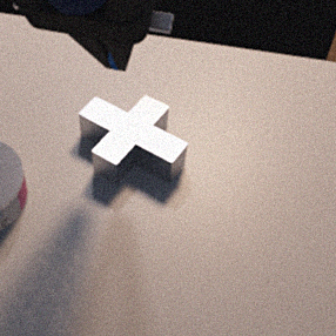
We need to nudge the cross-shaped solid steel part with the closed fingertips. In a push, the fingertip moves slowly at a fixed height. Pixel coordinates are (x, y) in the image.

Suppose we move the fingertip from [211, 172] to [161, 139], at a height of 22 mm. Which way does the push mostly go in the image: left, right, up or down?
left

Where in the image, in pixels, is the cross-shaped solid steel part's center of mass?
[131, 139]

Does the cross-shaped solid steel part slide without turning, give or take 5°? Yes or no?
No
